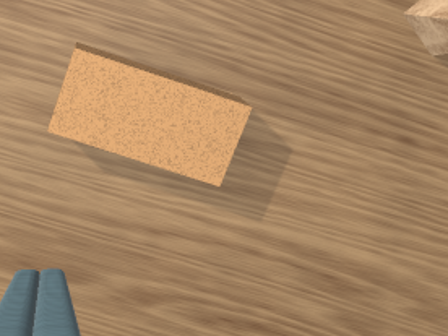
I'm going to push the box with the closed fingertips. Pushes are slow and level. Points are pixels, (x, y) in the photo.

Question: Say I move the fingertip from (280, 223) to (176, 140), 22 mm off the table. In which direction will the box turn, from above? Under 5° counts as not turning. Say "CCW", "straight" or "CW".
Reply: straight
